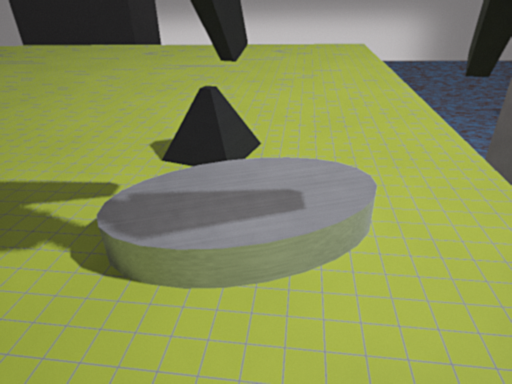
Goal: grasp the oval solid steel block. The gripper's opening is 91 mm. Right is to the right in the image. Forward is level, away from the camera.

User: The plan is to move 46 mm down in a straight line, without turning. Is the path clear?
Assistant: Yes.
